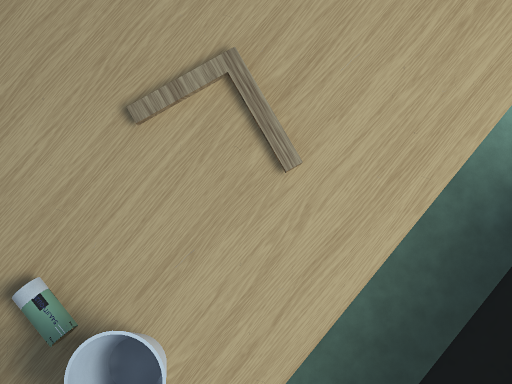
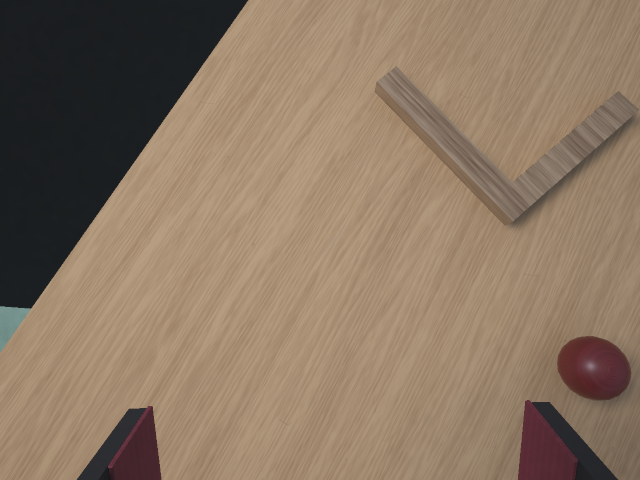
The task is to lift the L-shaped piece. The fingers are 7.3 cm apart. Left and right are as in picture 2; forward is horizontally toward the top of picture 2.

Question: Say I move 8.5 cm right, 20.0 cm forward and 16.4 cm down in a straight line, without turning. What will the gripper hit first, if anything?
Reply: Nothing
